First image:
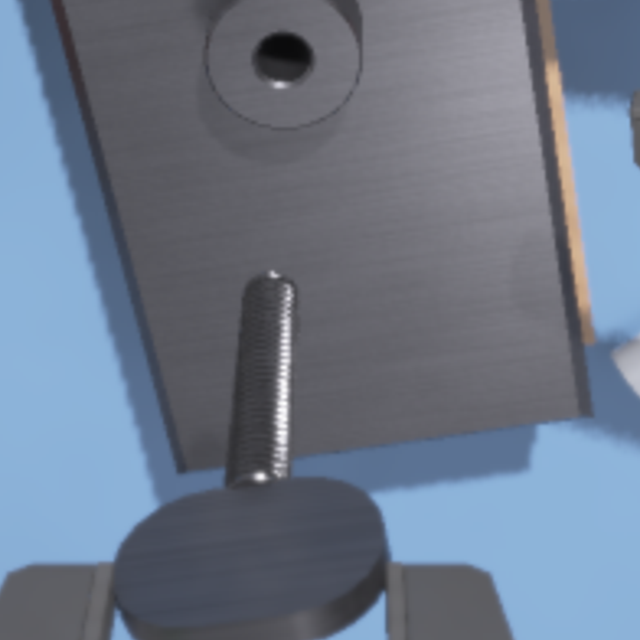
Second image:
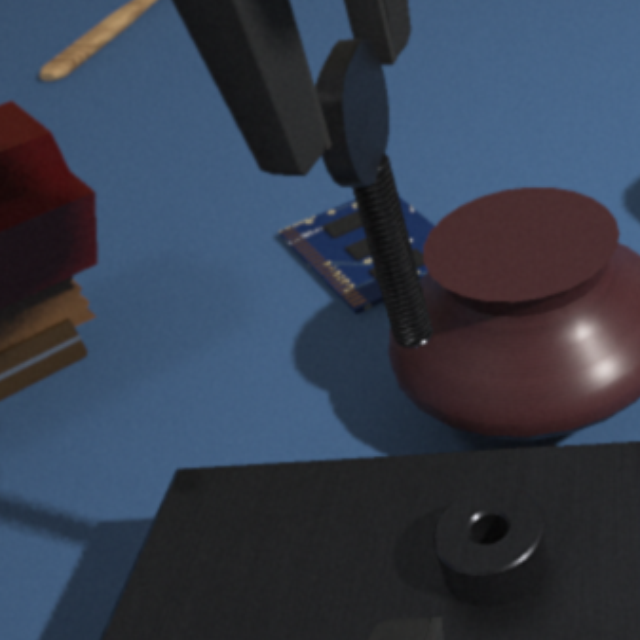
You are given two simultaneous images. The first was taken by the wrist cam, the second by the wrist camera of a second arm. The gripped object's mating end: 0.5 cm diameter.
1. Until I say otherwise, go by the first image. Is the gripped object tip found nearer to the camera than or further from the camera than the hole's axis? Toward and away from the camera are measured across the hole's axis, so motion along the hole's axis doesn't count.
Further
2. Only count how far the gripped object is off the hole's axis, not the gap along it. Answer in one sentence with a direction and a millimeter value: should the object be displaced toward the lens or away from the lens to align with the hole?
It should be displaced 3.7 mm toward the lens.
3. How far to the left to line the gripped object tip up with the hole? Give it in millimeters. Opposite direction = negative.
0.5
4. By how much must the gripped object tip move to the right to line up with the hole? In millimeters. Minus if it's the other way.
-0.5
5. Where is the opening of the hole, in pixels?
(283, 60)
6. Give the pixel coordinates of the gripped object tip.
(271, 295)
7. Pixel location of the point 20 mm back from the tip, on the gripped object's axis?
(260, 446)
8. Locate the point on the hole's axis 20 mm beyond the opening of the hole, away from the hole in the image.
(276, 151)
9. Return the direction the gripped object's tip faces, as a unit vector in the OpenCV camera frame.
[0.00, -0.40, 0.92]
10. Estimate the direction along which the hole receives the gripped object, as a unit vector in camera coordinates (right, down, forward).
[0.00, -0.40, 0.92]
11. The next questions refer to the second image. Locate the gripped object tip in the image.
(414, 336)
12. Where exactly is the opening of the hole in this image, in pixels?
(488, 527)
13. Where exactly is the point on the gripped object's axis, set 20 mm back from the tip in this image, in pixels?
(379, 207)
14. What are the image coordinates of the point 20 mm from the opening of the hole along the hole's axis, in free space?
(466, 437)
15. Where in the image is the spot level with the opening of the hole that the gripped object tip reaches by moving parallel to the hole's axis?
(464, 526)
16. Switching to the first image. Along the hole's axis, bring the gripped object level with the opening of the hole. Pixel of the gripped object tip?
(285, 91)
